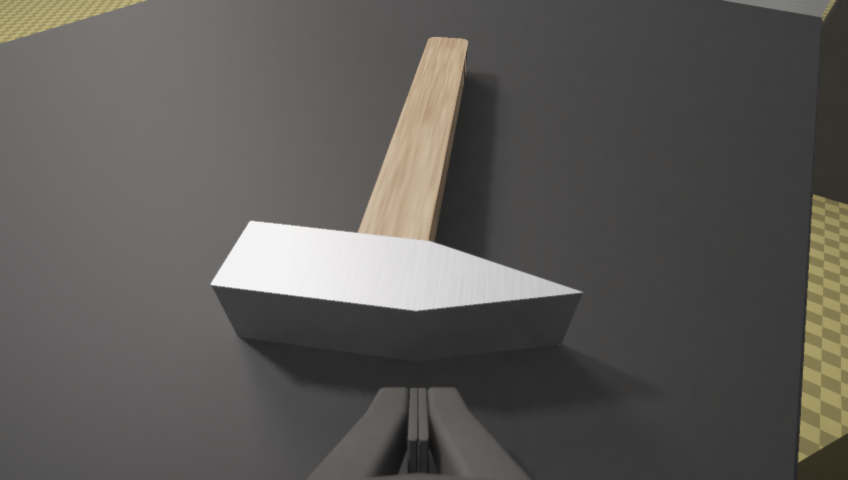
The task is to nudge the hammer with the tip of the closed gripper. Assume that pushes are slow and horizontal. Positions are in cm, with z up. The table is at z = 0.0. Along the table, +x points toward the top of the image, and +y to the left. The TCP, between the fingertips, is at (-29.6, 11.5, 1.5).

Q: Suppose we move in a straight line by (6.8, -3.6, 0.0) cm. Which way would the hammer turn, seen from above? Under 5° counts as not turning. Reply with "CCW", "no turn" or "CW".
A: CCW

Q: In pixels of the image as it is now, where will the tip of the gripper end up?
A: (506, 248)

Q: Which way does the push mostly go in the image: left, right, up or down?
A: up

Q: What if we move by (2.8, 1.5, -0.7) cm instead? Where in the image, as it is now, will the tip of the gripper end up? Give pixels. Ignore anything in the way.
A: (376, 339)

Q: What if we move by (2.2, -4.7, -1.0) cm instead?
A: (550, 359)

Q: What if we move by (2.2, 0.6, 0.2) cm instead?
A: (401, 339)
